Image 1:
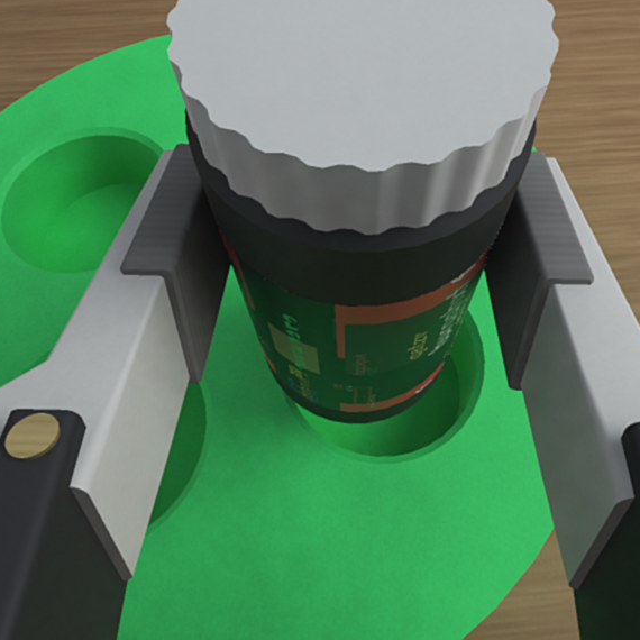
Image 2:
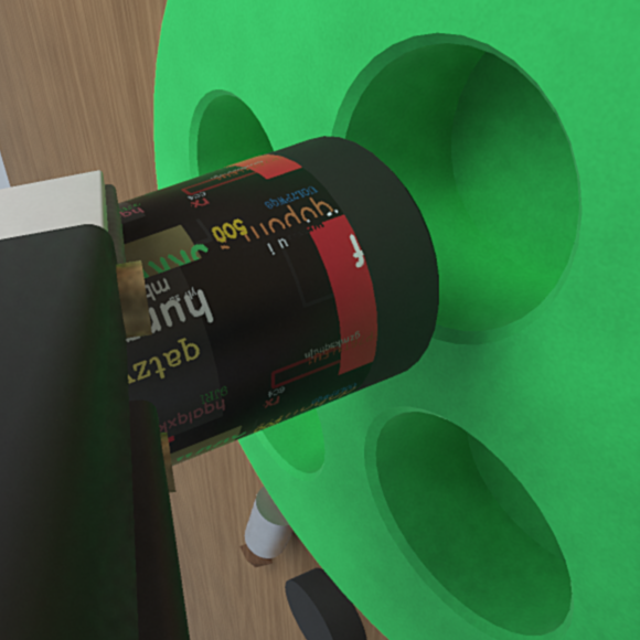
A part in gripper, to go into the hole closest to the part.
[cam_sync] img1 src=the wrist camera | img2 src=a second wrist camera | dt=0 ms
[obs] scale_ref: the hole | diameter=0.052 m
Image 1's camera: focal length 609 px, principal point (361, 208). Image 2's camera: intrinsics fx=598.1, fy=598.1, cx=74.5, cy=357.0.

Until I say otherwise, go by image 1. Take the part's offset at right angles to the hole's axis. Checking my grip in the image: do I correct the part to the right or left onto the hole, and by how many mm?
Right, 6.9 mm
